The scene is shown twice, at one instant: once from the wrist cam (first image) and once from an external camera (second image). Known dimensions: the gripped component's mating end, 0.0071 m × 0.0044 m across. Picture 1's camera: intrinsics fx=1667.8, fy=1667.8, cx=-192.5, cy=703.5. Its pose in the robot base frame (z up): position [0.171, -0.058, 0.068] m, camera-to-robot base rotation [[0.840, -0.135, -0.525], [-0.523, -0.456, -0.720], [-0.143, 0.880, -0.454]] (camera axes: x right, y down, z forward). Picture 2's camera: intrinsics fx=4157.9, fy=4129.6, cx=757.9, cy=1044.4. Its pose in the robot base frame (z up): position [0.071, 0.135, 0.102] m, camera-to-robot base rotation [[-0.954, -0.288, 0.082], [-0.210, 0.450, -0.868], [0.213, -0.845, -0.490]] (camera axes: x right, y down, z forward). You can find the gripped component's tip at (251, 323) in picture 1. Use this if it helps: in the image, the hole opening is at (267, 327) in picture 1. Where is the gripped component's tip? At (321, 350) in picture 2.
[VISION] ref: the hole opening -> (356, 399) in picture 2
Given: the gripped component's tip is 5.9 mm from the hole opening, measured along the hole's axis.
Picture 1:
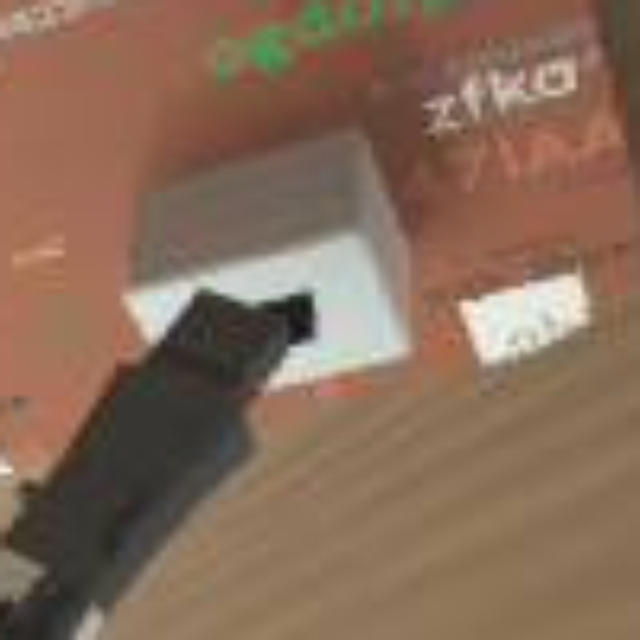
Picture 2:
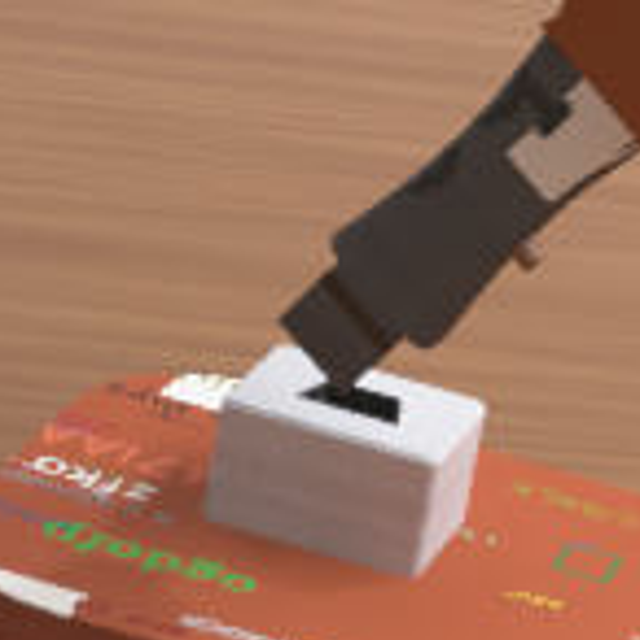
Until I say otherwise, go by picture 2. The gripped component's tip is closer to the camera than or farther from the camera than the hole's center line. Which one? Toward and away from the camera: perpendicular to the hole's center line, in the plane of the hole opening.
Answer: closer

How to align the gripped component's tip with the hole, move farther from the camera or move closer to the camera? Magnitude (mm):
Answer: farther, 7 mm

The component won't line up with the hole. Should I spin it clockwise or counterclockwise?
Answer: Spin it 8° counterclockwise.

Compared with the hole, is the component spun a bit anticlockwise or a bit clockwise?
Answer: clockwise

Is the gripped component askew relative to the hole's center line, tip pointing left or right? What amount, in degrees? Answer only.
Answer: left, 31°

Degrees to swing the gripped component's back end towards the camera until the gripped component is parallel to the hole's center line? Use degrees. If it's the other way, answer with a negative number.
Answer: -14

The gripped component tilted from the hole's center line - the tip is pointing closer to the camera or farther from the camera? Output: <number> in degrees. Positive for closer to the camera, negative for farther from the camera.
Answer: -14
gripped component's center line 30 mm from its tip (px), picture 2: (596, 90)
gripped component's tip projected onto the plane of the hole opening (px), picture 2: (308, 425)
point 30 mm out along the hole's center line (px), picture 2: (426, 13)
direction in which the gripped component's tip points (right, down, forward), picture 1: [0.62, -0.77, 0.15]
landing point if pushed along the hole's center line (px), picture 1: (253, 255)
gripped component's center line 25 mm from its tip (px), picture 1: (27, 609)

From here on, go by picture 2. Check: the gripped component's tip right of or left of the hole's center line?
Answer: left

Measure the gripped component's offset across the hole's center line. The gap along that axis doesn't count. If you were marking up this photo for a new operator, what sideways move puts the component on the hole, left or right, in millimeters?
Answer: Right, 3 mm
